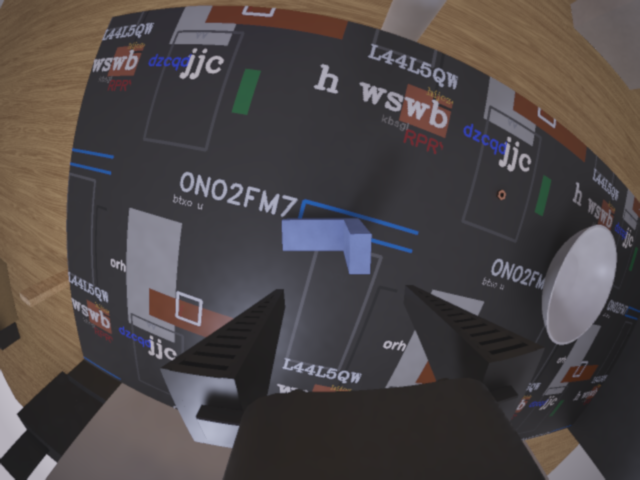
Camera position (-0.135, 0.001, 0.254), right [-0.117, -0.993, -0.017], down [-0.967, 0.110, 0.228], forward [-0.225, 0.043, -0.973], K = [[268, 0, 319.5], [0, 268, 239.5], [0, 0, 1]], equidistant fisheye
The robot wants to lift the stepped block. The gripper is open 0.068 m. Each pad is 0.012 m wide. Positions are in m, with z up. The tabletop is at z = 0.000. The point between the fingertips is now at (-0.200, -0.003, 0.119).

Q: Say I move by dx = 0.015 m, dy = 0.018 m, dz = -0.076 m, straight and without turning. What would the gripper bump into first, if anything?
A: The stepped block
